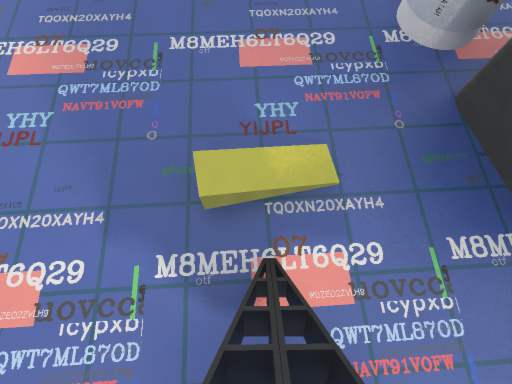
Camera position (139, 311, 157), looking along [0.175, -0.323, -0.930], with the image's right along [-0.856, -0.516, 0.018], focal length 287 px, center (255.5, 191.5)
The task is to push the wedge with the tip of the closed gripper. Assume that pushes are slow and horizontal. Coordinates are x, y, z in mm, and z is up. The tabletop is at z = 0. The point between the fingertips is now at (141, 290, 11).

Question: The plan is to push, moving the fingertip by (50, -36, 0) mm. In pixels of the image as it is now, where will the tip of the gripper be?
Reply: (225, 161)

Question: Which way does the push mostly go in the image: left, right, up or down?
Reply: up

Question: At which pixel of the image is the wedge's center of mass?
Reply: (251, 174)

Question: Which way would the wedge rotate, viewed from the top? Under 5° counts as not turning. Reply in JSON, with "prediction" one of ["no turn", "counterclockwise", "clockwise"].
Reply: {"prediction": "clockwise"}
